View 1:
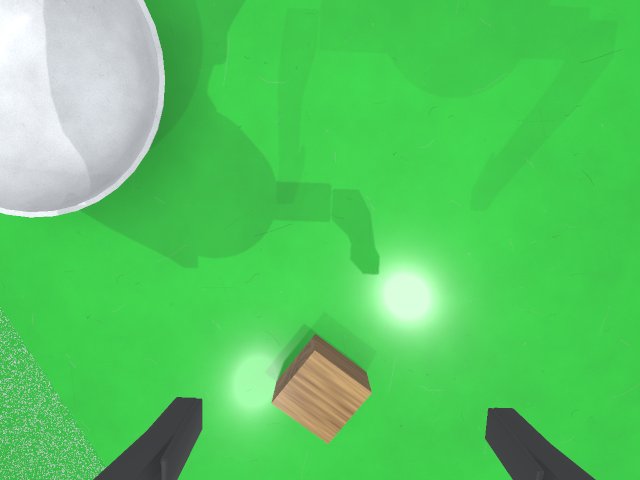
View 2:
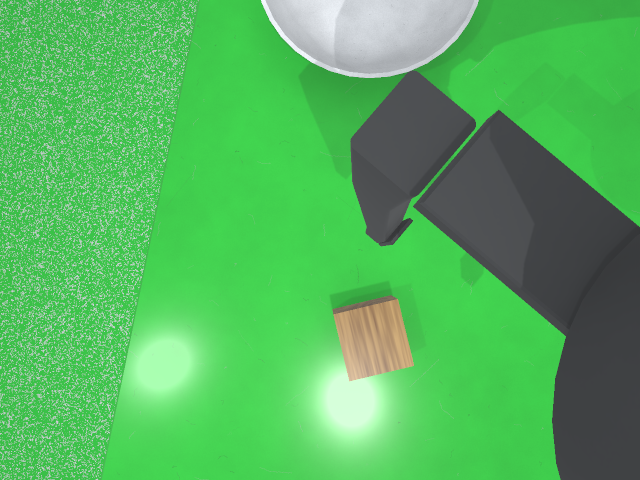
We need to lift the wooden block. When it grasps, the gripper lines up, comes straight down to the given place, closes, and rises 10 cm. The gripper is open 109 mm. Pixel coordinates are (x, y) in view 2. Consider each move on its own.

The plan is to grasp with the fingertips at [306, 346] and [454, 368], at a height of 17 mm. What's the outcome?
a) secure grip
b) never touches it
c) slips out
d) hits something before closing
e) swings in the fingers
a

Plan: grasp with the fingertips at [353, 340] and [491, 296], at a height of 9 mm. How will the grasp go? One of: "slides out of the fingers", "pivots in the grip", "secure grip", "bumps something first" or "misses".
bumps something first

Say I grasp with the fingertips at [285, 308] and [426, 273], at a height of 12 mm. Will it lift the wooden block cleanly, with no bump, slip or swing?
No.

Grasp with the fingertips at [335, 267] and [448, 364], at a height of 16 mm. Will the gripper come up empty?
Yes

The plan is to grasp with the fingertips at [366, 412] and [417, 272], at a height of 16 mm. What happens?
It slips out as the fingers close.

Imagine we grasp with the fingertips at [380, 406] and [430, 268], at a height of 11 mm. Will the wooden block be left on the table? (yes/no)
yes
